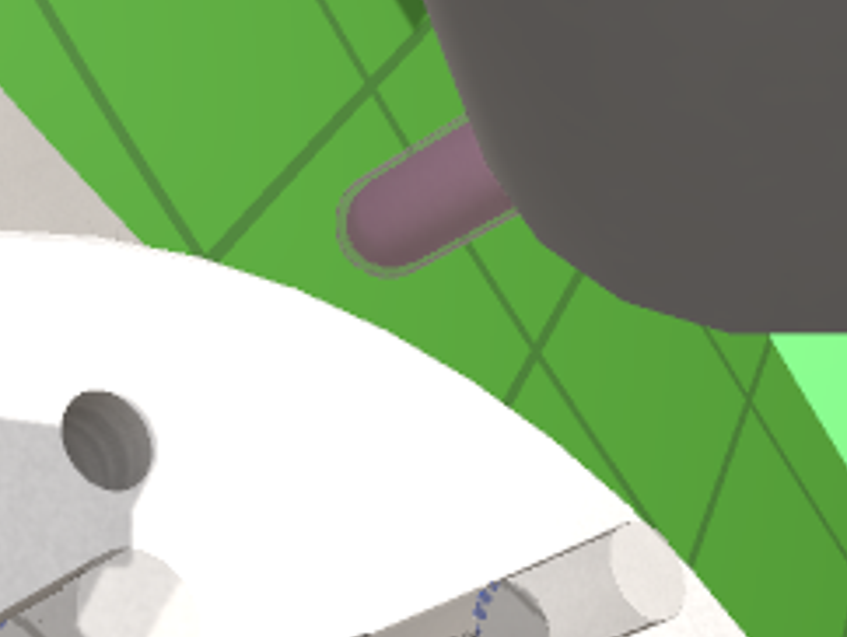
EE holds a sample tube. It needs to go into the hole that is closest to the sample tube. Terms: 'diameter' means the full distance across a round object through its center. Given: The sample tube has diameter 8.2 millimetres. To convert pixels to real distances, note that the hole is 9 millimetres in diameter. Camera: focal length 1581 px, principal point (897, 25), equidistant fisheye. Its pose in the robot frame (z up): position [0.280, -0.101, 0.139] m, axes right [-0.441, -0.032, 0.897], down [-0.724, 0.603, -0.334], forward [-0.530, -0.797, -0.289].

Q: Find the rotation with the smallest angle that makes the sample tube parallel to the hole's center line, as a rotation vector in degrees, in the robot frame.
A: [1, 2, 0]
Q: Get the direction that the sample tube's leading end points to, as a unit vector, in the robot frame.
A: [-0.15, 0.01, -0.99]
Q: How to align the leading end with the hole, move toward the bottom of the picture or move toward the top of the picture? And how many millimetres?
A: 1.9 mm down
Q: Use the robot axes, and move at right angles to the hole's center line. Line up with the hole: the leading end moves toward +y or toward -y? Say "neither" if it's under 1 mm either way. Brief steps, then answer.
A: Move toward the bottom of the picture ≈ 1.9 mm, along [-0.88, 0.44, 0.19]
Move away from the viewer ≈ -10.4 mm, along [-0.43, -0.90, 0.05]
y: 1.9 × 0.44 + -10.4 × -0.9 = 10.2 mm
Final answer: +y
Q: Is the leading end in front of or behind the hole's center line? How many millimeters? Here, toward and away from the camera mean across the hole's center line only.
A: 10.4 mm behind
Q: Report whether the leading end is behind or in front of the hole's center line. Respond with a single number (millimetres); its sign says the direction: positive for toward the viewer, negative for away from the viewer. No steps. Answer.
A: -10.4
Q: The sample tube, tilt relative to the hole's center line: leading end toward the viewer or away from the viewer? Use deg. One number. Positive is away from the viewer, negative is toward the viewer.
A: 0
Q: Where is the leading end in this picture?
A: (354, 244)
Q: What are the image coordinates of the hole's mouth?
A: (107, 440)
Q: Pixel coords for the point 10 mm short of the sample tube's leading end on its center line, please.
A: (440, 193)
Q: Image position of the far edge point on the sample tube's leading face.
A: (367, 235)
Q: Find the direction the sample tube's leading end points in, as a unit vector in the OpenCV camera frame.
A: [-0.82, 0.45, 0.35]
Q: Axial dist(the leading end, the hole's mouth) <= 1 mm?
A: no
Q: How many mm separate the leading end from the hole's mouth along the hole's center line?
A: 27.0 mm
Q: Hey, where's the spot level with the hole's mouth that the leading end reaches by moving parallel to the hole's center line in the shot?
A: (170, 369)
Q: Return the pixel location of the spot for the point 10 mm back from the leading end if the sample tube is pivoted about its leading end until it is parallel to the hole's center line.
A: (437, 187)
